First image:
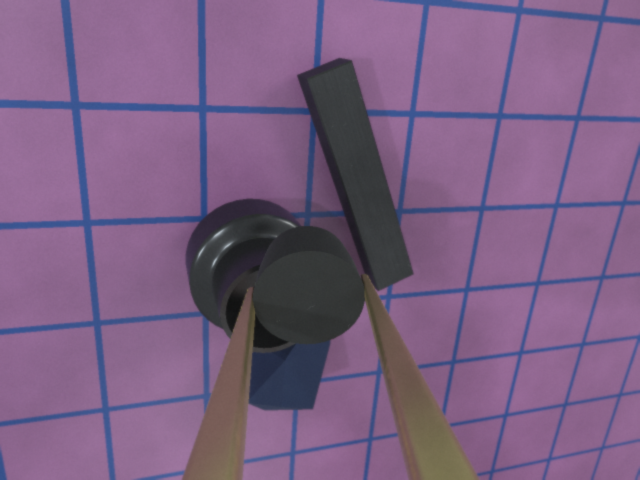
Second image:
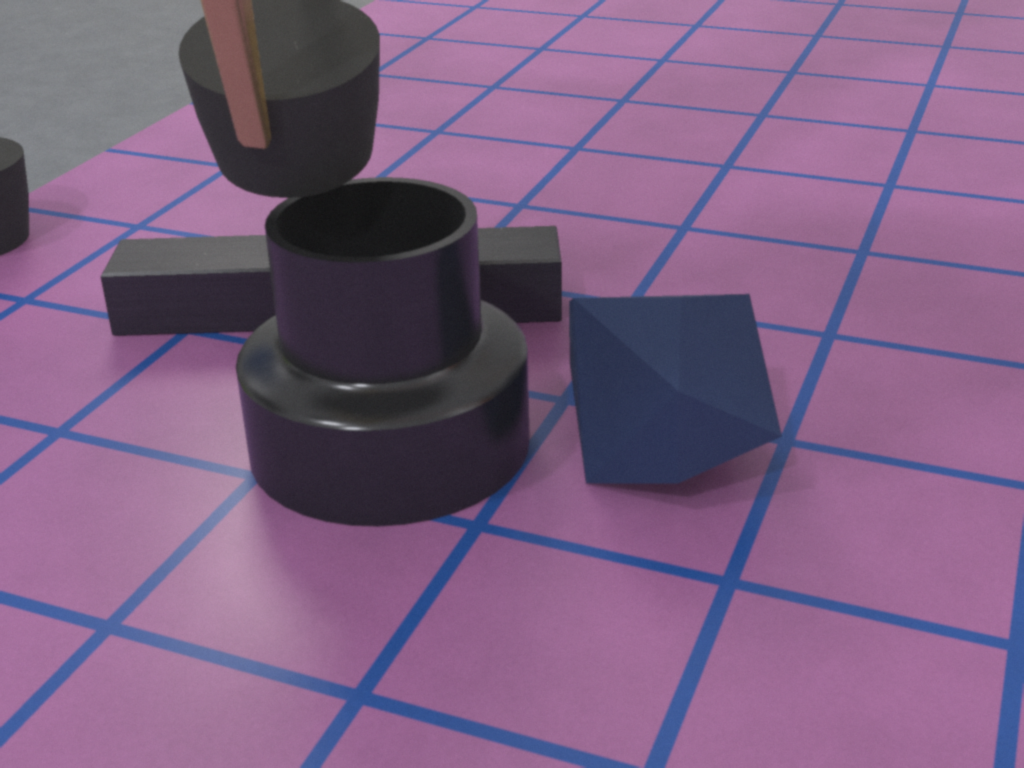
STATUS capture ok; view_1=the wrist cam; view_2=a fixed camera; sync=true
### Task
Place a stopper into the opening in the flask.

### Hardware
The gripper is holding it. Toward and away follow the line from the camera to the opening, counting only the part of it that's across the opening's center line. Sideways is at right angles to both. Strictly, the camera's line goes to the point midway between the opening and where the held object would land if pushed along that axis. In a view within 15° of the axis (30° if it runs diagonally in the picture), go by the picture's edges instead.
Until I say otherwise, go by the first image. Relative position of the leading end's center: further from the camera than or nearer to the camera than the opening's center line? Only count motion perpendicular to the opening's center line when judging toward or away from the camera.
nearer

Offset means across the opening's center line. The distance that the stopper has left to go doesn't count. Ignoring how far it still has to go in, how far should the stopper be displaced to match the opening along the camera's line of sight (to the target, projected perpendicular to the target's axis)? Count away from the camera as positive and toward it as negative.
+13.3 mm

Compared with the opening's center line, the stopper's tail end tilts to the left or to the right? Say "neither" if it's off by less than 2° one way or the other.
left

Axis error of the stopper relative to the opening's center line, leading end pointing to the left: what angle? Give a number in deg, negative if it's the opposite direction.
-15

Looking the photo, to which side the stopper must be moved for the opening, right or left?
Left

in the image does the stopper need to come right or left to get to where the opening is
left
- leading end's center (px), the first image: [306, 263]
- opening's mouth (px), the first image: [271, 308]
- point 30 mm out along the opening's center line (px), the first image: [292, 354]
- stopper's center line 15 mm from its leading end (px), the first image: [308, 286]
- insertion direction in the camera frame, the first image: [-0.30, -0.37, 0.88]
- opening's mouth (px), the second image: [371, 216]
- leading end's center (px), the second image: [295, 150]
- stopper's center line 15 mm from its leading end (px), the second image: [285, 80]
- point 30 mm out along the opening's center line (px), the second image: [357, 49]
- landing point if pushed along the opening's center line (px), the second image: [298, 182]
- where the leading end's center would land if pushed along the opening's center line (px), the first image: [301, 255]

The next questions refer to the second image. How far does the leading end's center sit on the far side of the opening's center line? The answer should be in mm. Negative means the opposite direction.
19.1
